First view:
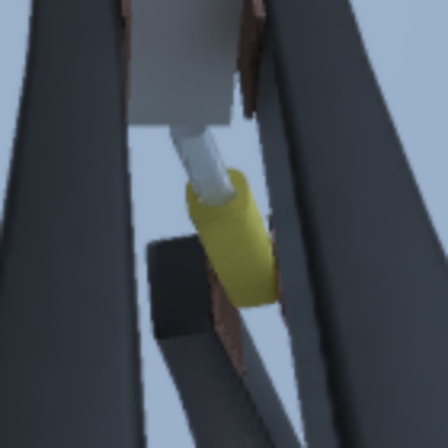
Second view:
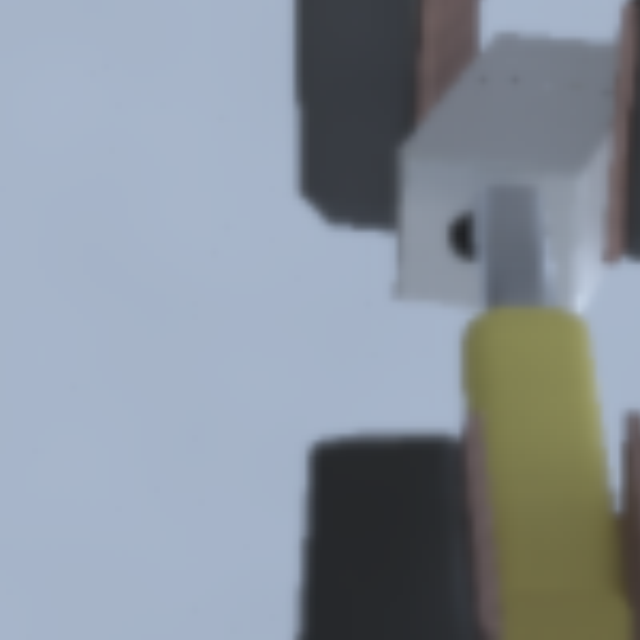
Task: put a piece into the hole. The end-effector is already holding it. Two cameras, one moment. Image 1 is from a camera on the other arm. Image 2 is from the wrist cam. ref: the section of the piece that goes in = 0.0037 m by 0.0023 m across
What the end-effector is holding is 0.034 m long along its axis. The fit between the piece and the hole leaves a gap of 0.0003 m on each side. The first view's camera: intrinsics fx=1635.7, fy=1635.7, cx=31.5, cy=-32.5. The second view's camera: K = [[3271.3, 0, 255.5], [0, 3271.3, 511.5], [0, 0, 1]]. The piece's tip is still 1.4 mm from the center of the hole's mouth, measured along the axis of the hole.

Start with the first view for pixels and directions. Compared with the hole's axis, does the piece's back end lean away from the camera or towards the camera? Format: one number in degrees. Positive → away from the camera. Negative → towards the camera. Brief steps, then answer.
Tip at [188, 128]
30 mm back along its center line: [247, 267]
If it were straight, that would be at [171, 336]
The difference has a component of 62.0 px away from the camera
At about 7.61 px/mm, that's 62.0 / 7.61 = 8.1 mm
Its back end leans asin(8.1 / 30) = 16° that way, so its tip points towards the camera
Answer: +16
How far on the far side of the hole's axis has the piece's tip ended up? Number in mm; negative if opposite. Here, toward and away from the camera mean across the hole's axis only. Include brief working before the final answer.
The first view: tip at [188, 128], hole at [173, 97]
The second view: tip at [507, 202], hole at [486, 239]
Let g be the gap along the axis, d the offset away from the first view's camera, and s the offset to the right in the first view
s ≈ 1.5 mm
In the first view it looks 2.7 mm out along the axis: 0.72 g - 0.69 d = 2.7
In the second view it looks -2.1 mm out along the axis: 0.38 g + 0.75 d - 0.55 s = -2.1
Solving: g = 1.4 mm, d = -2.4 mm
Answer: -2.4
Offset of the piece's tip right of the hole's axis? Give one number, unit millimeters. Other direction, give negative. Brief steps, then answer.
Tip at [188, 128], hole at [173, 97]
Gap along the axis ≈ 1.4 mm
Pushed straight in, it lands at [188, 116]
Its miss has a component of 17.1 px right
Scale that way ≈ 11.07 px/mm
Offset = 17.1 / 11.07 = 1.5 mm
Answer: +1.5
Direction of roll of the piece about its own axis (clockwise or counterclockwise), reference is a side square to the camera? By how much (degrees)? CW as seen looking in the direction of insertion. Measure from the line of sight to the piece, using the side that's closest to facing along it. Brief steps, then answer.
Across its tip, its midline runs from [168, 131] to [207, 124]
Square to the camera, that would run from [169, 136] to [206, 120]
So it's rolled about 15° counterclockwise
Answer: counterclockwise, 15°
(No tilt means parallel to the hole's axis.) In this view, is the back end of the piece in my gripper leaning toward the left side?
No
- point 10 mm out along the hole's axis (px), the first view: [168, 172]
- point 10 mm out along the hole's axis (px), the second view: [442, 303]
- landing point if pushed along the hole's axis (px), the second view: [513, 194]
